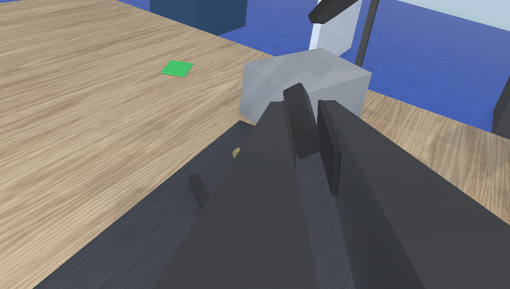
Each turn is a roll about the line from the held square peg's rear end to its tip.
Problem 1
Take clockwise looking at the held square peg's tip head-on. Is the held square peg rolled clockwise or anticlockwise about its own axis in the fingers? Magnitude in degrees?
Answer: 28° clockwise
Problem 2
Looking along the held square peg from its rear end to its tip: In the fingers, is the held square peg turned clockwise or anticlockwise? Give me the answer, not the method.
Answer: Anticlockwise
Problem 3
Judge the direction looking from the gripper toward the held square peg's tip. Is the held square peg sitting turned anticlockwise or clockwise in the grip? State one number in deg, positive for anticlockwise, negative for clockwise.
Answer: 28
